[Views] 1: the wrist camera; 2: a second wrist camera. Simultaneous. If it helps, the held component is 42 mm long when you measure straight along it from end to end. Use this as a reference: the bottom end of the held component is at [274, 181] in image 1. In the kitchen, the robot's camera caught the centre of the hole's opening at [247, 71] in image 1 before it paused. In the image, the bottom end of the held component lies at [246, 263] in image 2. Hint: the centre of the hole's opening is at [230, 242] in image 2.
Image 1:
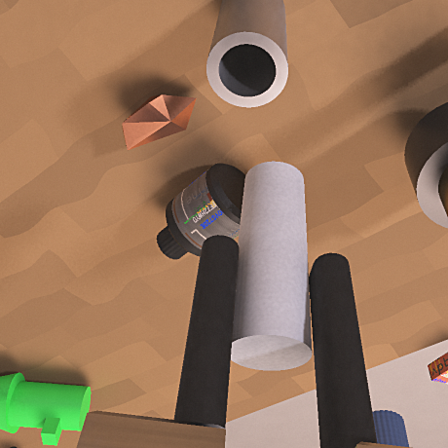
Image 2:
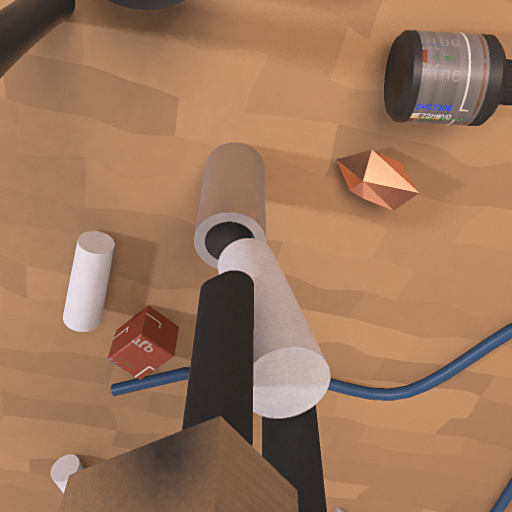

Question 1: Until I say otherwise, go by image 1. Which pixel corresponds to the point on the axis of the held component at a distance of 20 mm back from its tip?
[272, 252]

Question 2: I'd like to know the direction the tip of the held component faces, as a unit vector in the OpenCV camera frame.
[0.02, -0.74, 0.67]

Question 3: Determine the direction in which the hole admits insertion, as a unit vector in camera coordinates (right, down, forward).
[0.00, -0.57, 0.82]

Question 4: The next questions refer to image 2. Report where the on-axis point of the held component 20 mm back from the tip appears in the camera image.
[262, 311]

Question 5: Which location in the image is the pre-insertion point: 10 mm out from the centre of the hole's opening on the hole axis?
[228, 263]

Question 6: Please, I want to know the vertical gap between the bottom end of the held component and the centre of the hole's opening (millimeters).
29.6

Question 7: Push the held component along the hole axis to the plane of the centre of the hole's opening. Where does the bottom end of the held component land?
[248, 199]

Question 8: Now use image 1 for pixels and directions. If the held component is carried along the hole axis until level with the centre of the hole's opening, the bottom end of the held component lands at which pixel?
[274, 119]

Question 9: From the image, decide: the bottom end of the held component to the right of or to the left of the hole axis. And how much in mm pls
8.0 mm right

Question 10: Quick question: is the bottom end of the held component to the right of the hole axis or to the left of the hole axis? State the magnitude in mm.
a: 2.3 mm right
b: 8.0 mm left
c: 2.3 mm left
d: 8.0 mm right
d

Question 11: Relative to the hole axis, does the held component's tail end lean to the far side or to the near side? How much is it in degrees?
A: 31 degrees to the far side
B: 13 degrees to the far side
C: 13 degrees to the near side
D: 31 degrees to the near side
B

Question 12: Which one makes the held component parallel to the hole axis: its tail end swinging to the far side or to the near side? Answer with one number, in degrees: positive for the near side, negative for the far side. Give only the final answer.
13

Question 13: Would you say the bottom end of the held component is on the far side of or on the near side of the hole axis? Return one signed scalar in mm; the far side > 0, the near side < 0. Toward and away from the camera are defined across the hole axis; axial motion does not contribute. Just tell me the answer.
14.3
